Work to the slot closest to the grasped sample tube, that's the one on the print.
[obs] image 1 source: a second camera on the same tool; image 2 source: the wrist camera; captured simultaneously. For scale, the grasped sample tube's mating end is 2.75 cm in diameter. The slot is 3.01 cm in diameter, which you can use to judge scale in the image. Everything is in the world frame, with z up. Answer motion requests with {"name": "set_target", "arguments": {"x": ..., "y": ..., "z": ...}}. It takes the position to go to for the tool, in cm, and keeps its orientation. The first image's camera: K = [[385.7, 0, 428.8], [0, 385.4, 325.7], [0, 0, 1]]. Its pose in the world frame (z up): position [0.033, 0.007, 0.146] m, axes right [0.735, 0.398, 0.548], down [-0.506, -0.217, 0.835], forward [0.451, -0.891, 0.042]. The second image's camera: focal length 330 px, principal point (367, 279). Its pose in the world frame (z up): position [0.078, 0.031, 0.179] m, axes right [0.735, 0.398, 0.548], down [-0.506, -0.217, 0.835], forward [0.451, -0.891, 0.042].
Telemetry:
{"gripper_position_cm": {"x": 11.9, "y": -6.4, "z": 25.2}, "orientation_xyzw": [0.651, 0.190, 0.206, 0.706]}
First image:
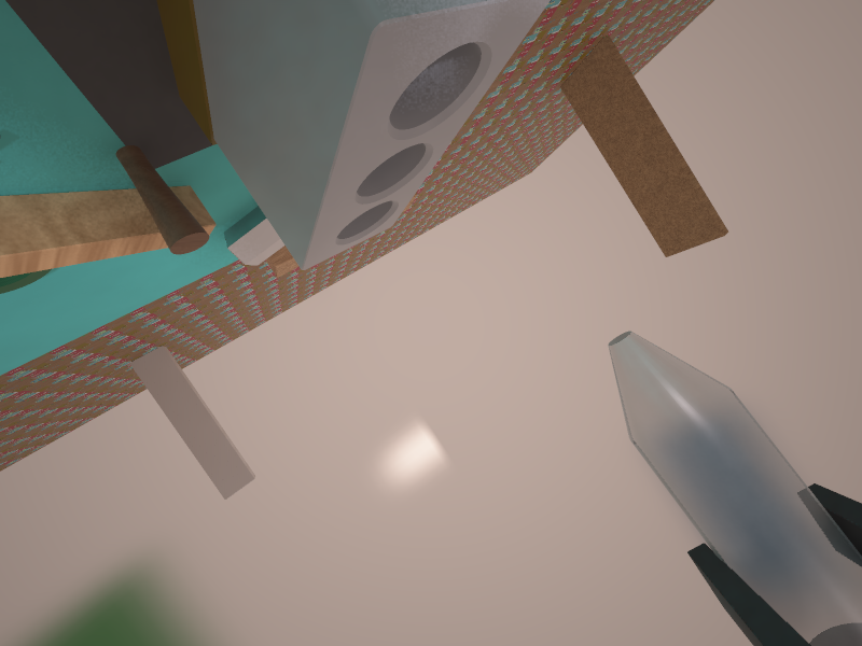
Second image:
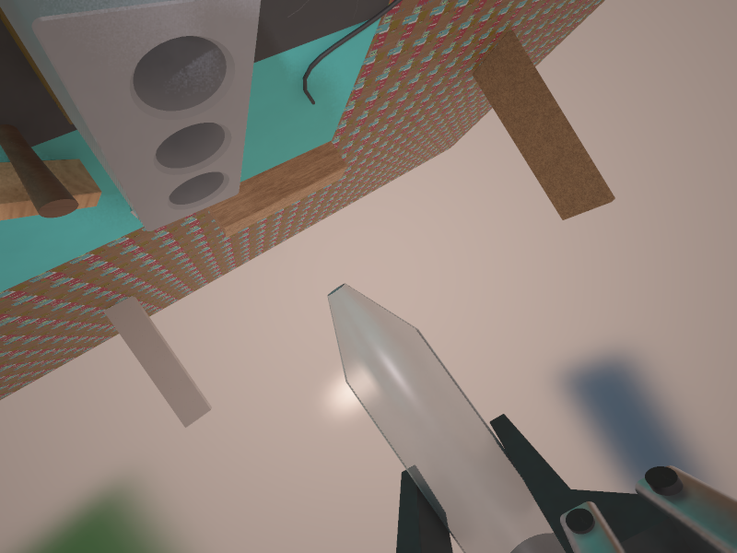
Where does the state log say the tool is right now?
{"x": 11.9, "y": -6.4, "z": 25.2}
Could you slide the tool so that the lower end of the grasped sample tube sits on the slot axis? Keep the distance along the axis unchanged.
{"name": "set_target", "arguments": {"x": 11.8, "y": -7.1, "z": 25.2}}
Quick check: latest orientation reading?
[0.651, 0.190, 0.206, 0.706]
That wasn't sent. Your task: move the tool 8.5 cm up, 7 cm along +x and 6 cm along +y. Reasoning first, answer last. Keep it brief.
Now at {"x": 11.9, "y": -6.4, "z": 25.2}
Move by {"x": 7.0, "y": 6.0, "z": 8.5}
x: 11.9 + 7.0 = 18.9
y: -6.4 + 6.0 = -0.4
z: 25.2 + 8.5 = 33.7
Answer: {"name": "set_target", "arguments": {"x": 18.9, "y": -0.4, "z": 33.7}}
